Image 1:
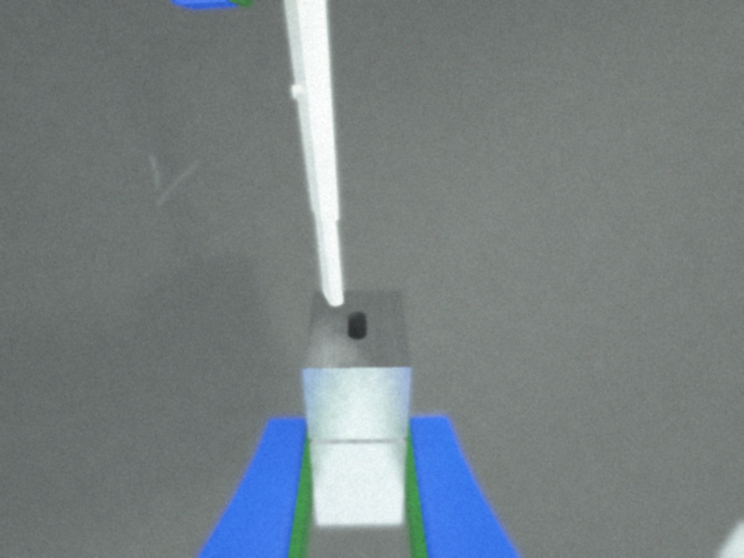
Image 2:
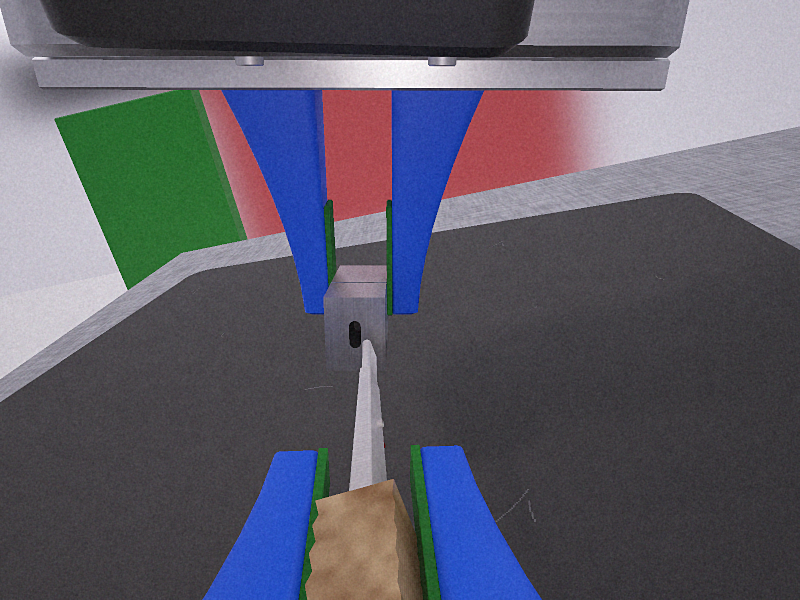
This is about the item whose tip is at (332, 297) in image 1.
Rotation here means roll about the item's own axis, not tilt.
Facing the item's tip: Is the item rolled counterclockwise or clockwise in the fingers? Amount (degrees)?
17° clockwise
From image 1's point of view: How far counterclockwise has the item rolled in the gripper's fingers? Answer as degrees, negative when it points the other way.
+17
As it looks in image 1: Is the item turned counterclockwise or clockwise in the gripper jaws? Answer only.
Counterclockwise
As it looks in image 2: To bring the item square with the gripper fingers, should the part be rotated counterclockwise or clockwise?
Clockwise
